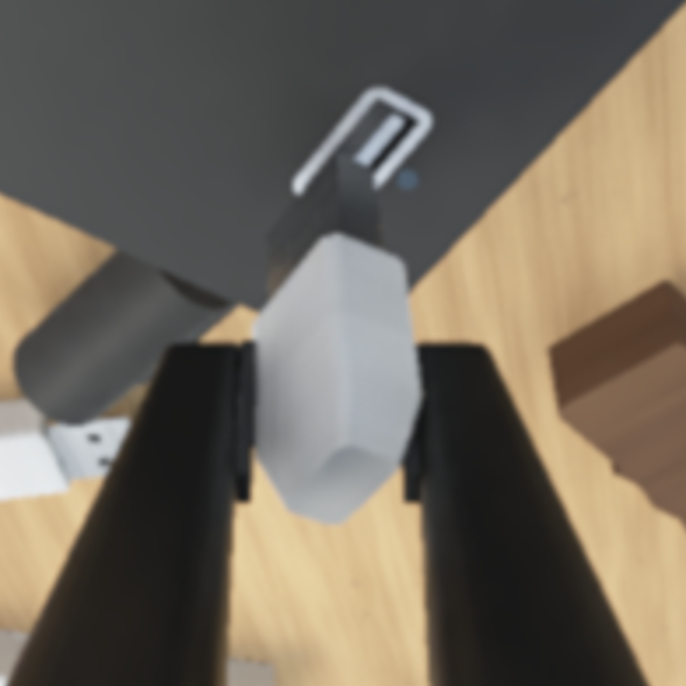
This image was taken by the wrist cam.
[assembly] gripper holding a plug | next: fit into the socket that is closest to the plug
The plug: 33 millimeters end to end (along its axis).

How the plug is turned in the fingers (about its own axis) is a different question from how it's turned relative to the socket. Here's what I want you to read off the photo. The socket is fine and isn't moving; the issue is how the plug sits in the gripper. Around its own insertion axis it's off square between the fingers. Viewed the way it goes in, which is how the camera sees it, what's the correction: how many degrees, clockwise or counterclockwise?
32 degrees counterclockwise

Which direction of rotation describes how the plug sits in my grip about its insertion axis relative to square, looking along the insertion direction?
Clockwise

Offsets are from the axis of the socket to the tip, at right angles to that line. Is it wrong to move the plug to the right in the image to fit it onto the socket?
No

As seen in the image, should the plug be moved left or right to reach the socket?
Right

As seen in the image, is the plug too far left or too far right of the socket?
Too far left

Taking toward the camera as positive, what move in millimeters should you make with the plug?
2 mm

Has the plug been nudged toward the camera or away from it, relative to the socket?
Away from it

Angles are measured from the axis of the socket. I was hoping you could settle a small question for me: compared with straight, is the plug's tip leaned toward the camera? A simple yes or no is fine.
Yes

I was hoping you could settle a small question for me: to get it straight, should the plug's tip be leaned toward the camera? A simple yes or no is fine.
No

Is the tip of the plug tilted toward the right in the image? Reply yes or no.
no

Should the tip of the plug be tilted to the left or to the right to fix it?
The tip should be tilted to the right.
